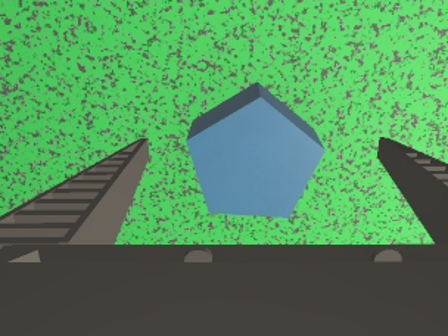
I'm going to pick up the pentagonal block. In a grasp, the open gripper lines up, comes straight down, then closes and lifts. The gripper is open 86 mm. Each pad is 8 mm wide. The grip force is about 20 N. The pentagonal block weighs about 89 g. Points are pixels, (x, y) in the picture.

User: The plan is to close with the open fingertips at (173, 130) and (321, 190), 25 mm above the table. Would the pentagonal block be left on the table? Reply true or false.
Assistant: false
